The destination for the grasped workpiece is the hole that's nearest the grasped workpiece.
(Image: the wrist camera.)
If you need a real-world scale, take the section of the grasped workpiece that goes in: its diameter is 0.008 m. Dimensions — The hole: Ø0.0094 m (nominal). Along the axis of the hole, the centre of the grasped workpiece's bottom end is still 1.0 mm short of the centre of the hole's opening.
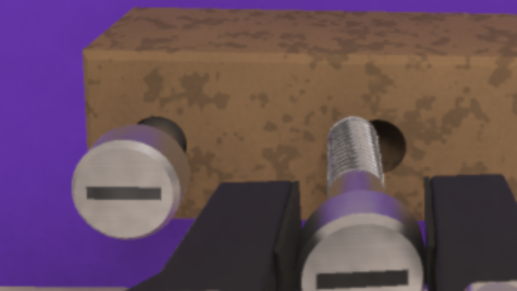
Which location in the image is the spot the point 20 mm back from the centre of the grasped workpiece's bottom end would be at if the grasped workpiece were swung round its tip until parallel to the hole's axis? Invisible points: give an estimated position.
(343, 204)

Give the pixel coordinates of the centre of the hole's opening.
(377, 146)

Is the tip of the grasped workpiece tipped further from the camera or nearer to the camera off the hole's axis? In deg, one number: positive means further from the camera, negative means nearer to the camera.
1

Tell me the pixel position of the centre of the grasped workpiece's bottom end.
(352, 138)

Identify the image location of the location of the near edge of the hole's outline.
(380, 119)

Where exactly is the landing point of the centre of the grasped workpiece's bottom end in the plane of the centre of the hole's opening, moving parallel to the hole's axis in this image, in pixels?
(352, 135)

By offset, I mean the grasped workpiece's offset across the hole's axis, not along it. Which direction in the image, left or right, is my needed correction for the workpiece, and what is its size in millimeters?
Right, 4 mm

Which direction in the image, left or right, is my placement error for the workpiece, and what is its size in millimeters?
Left, 4 mm

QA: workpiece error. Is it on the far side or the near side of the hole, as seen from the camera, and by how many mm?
Near side, 2 mm

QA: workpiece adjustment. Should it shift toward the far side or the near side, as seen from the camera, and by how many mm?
Far side, 2 mm
